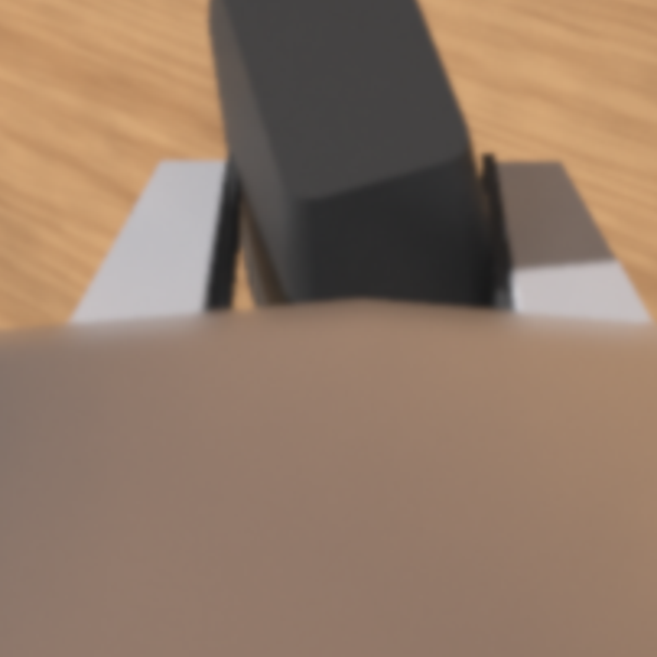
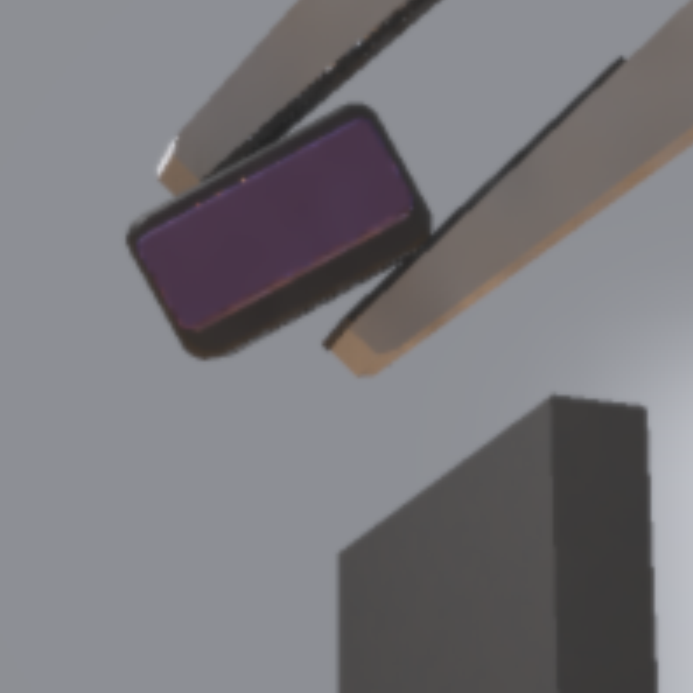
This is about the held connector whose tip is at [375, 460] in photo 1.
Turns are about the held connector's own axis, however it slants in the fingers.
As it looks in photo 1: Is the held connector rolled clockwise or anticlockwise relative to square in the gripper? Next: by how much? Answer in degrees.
Anticlockwise, 17°
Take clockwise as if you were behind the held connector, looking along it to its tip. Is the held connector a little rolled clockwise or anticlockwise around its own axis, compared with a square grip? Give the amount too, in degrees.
Anticlockwise, 17°
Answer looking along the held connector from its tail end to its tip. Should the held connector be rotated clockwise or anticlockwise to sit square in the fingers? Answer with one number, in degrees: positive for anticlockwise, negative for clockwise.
-17
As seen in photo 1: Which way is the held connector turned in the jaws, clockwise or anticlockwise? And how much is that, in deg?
Anticlockwise, 17°
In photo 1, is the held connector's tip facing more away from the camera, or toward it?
Away
